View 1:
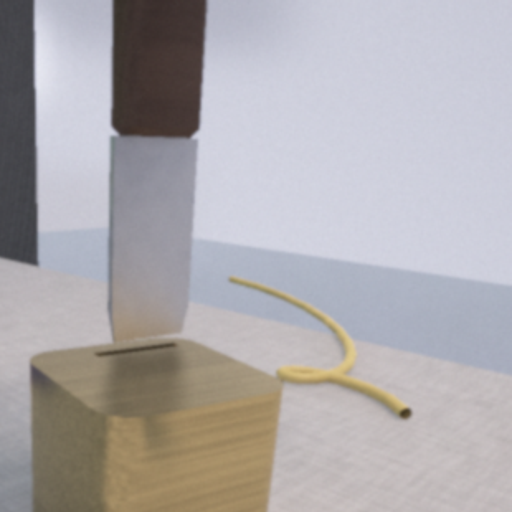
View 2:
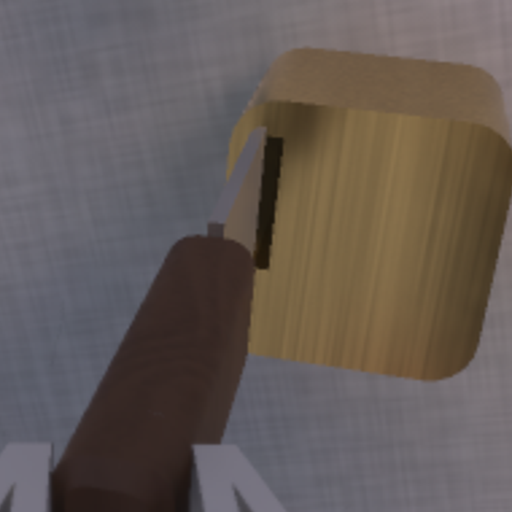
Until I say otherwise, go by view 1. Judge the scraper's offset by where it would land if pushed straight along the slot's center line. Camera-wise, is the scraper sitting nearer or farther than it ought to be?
farther
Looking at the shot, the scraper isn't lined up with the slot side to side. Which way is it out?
Right
